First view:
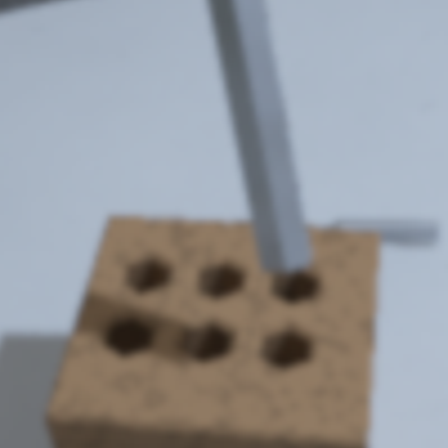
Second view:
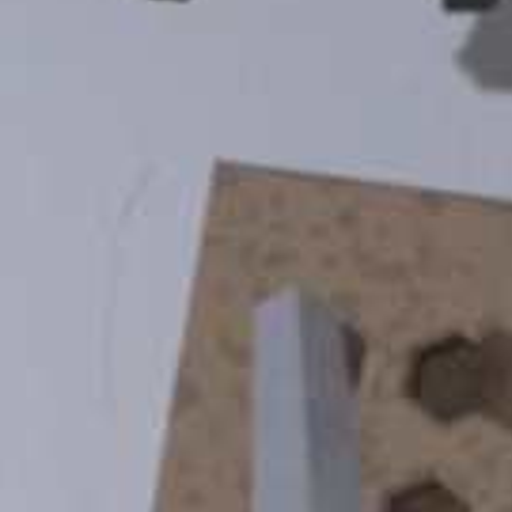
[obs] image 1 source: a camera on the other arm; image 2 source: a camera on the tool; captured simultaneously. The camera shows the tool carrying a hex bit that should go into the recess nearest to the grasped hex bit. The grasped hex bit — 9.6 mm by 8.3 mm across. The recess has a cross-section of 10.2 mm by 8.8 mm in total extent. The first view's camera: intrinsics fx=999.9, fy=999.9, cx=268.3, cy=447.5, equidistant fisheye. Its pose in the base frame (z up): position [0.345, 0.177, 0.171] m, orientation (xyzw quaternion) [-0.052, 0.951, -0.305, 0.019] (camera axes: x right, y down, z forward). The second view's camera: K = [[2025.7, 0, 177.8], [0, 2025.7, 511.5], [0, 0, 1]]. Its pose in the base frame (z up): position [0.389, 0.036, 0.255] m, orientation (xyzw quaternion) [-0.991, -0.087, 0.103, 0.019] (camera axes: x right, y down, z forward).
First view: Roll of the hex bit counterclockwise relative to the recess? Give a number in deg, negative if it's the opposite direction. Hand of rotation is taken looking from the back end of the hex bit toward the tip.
8
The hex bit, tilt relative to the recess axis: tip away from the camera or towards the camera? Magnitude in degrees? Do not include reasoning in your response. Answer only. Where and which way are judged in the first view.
towards, 24°
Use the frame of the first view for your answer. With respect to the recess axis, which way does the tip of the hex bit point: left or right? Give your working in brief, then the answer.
Tip at [286, 264]
30 mm back along its center line: [252, 85]
If it were straight, that would be at [288, 113]
The difference has a component of 37.3 px left
At about 6.81 px/mm, that's 37.3 / 6.81 = 5.5 mm
Its back end leans asin(5.5 / 30) = 11° that way, so its tip points right
Answer: right
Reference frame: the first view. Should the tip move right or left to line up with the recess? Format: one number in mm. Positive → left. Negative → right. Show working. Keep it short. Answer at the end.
Tip at [286, 264], recess at [285, 345]
Gap along the axis ≈ 20.1 mm
Pushed straight in, it lands at [285, 346]
Its miss has a component of 0.6 px right
Scale that way ≈ 5.63 px/mm
Offset = 0.6 / 5.63 = 0.1 mm
Answer: 0.1
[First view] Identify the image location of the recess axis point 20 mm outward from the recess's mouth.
[286, 264]
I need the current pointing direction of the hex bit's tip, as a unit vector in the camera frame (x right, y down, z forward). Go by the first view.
[0.18, 0.85, 0.50]
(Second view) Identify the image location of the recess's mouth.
[323, 357]
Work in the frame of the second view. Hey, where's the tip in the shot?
[295, 329]
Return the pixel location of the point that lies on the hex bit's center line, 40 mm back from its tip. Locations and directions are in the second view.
[303, 466]
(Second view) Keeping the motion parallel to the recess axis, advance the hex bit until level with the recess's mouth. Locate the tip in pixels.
[322, 356]
